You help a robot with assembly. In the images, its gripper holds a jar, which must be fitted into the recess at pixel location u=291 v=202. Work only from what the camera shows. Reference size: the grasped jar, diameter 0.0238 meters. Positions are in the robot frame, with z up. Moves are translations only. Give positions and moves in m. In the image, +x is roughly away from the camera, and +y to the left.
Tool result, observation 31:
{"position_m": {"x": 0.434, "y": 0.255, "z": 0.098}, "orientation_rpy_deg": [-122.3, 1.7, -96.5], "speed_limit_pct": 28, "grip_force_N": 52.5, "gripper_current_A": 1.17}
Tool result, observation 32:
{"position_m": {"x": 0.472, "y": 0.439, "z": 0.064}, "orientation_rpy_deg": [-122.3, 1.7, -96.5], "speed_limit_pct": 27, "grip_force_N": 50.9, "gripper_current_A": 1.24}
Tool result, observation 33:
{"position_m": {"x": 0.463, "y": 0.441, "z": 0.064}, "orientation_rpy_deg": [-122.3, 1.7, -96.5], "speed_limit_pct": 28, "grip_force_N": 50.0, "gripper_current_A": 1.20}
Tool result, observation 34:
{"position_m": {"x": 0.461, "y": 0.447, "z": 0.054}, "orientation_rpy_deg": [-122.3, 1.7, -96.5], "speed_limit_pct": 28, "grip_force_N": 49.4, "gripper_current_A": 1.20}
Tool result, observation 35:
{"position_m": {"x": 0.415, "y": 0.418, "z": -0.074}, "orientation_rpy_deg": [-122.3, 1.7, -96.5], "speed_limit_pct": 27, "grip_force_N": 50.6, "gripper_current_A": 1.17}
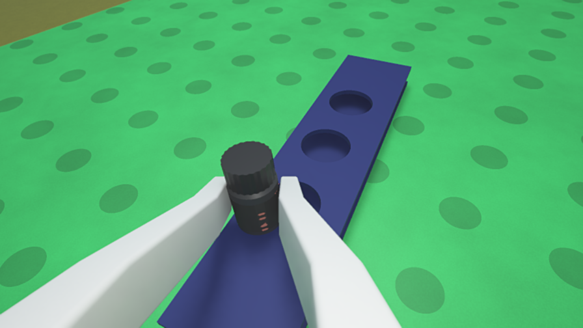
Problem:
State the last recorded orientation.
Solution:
[-122.3, 1.7, -96.5]
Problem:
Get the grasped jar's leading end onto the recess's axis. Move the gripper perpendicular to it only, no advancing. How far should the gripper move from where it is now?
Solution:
{"x": 0.009, "y": -0.017, "z": 0.000}
